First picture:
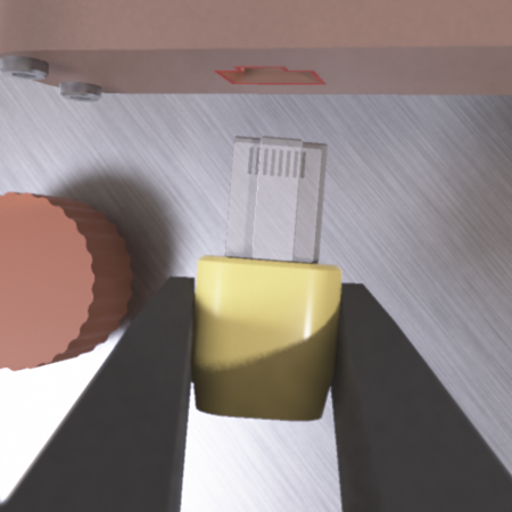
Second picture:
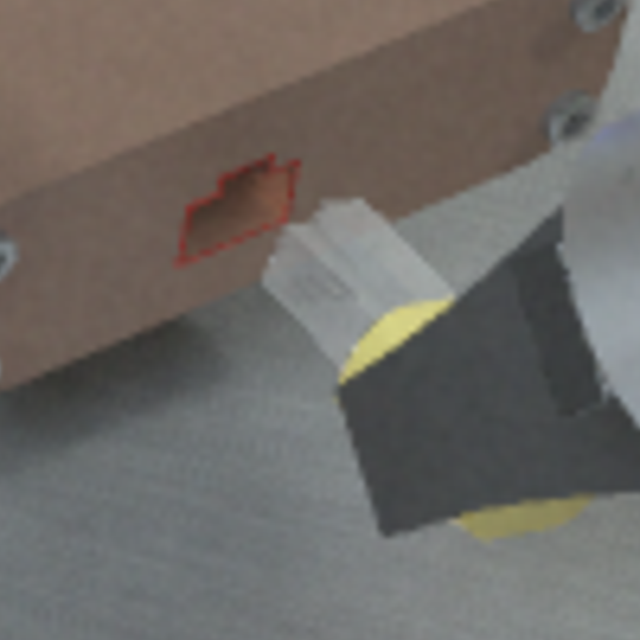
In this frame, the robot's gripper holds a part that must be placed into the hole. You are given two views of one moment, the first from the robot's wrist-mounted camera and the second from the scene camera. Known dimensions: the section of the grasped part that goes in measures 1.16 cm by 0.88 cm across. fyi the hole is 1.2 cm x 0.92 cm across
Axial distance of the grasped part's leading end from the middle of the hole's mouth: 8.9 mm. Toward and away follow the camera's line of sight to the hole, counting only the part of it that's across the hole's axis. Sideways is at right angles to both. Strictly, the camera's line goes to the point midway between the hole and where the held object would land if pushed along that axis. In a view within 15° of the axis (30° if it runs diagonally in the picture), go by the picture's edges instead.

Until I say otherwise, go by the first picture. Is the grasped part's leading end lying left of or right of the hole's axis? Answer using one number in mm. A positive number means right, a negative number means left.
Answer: 1.5
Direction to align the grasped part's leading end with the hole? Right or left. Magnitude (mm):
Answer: Left, 1.5 mm
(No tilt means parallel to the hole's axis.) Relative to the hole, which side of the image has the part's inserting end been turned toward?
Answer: Right
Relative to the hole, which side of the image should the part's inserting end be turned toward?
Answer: Left
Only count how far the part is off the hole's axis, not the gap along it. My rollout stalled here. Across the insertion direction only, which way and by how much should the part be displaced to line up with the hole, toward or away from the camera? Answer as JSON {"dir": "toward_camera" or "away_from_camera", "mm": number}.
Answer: {"dir": "away_from_camera", "mm": 2.9}
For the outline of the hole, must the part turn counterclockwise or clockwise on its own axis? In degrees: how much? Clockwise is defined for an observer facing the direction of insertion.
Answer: Counterclockwise, 17°
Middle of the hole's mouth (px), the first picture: (271, 77)
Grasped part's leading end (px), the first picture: (279, 142)
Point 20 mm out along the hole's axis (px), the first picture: (263, 229)
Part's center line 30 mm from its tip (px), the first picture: (261, 378)
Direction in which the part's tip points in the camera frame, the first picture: [0.08, -1.00, 0.02]
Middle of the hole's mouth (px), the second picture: (237, 213)
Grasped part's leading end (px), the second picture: (318, 245)
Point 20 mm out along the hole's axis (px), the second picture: (369, 348)
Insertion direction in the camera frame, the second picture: [-0.52, -0.62, 0.58]
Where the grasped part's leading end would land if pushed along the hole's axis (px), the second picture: (260, 186)
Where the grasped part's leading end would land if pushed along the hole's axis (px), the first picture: (283, 73)
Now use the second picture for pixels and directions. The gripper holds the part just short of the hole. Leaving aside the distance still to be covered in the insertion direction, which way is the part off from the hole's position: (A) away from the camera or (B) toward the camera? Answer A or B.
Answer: B
